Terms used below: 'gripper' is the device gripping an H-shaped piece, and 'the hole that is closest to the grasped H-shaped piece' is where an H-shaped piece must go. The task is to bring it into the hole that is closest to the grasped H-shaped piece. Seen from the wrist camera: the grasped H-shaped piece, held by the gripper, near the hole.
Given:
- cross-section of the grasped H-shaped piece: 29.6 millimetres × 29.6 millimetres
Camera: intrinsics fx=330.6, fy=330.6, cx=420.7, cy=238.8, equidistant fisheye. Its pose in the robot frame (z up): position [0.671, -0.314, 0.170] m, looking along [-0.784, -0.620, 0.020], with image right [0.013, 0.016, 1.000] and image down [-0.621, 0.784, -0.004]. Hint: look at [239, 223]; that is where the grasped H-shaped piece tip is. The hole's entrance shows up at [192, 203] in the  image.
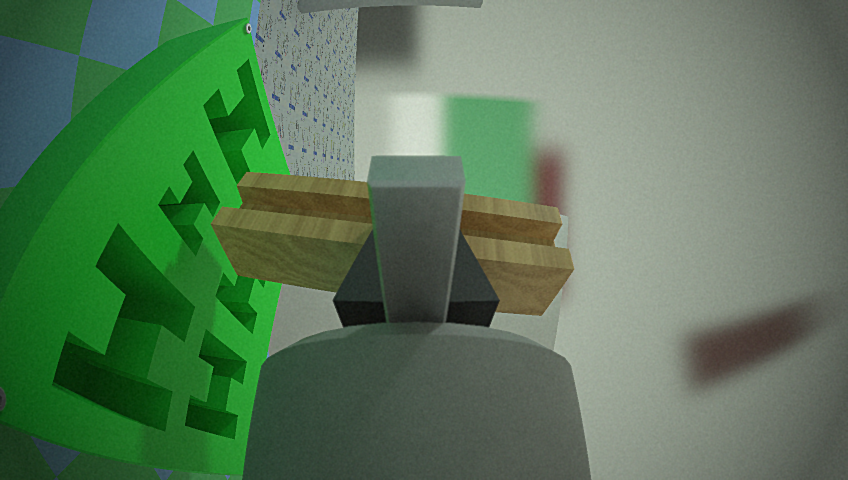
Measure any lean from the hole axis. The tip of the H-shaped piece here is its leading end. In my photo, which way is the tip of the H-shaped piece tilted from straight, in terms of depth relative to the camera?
Away from the camera

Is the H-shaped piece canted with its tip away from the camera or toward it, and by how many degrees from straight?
Tip away from the camera, 2°

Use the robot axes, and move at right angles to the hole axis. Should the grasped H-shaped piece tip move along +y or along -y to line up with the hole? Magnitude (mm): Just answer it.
+y, 1 mm

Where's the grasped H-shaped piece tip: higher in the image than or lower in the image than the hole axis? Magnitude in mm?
Lower, 9 mm

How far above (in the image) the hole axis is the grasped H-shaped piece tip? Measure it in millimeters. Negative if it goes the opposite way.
-9

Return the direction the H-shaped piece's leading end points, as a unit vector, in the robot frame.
[0.06, -0.11, -0.99]

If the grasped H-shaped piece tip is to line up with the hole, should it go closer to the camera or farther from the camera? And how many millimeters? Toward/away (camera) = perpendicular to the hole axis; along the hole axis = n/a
Closer, 10 mm

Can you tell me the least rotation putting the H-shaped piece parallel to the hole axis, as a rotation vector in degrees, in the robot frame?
[7, 4, 0]

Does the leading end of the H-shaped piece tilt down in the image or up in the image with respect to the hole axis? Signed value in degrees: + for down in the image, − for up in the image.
-7

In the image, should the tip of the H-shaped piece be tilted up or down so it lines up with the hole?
down

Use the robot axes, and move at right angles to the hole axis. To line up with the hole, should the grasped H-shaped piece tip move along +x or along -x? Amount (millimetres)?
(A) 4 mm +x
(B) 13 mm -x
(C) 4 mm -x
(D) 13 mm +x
D

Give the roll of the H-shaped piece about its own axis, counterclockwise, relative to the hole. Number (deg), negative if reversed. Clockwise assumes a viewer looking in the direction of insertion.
-4

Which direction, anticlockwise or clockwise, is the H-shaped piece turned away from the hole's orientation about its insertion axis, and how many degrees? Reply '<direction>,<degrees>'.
clockwise,4
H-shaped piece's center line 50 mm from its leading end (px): [357, 238]
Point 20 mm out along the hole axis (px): [233, 200]
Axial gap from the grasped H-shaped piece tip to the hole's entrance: 17 mm
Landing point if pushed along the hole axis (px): [207, 224]
